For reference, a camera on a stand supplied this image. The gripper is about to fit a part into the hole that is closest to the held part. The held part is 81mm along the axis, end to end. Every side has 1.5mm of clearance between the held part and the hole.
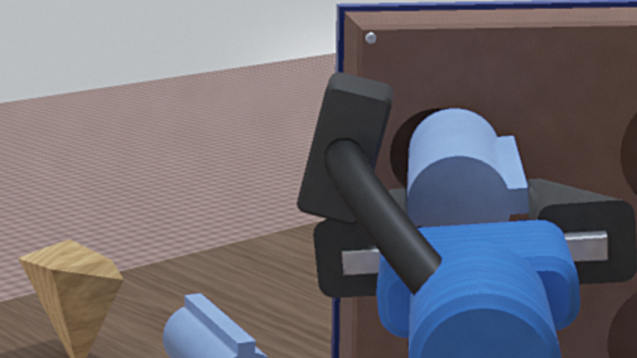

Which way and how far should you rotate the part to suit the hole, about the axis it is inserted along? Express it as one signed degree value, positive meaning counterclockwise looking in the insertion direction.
-6°

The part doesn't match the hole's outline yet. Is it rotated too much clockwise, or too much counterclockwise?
It's rotated too much counterclockwise.

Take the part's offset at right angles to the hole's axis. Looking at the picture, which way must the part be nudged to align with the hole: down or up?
Down

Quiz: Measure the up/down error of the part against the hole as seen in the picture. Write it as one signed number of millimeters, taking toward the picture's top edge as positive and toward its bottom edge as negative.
+2.8 mm

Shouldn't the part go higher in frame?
No

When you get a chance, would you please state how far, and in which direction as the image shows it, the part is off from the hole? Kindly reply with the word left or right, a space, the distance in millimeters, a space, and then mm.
right 5.9 mm

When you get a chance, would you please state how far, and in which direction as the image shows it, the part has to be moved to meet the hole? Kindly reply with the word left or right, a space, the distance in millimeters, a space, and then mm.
left 5.9 mm

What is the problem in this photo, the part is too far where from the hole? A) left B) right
B

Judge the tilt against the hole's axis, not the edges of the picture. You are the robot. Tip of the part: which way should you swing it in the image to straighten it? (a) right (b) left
b

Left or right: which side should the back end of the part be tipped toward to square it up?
Right

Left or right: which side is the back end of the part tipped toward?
Left
